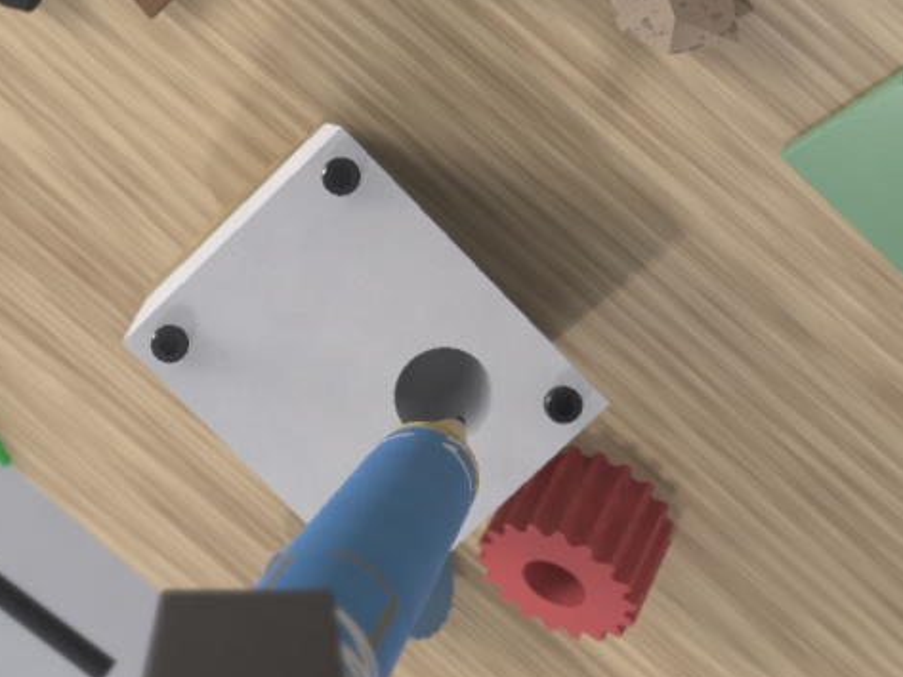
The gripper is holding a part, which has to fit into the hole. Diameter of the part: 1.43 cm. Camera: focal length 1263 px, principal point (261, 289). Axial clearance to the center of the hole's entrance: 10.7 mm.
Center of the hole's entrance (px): (443, 396)
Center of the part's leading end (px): (459, 420)
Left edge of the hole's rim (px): (394, 396)
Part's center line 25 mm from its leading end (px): (433, 461)
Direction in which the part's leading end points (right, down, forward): [0.29, -0.12, 0.95]
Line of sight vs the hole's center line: 15.5°
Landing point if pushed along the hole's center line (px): (449, 404)

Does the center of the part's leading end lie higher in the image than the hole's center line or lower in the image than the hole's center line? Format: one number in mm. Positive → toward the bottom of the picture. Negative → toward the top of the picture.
1.4

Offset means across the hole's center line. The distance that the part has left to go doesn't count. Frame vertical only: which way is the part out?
Toward the bottom

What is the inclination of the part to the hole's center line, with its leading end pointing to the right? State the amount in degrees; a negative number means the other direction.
17.3

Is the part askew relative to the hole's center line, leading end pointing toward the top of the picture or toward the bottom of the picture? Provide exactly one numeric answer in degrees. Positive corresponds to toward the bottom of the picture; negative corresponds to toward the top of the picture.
0.9
